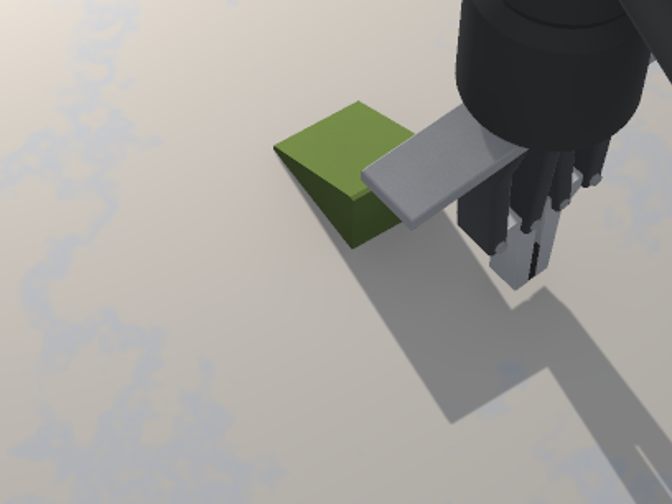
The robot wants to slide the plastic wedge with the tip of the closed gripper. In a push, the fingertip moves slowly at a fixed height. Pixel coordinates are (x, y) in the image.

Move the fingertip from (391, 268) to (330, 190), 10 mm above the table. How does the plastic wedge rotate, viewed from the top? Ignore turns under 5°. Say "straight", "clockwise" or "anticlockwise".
clockwise

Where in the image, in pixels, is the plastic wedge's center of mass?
(366, 172)
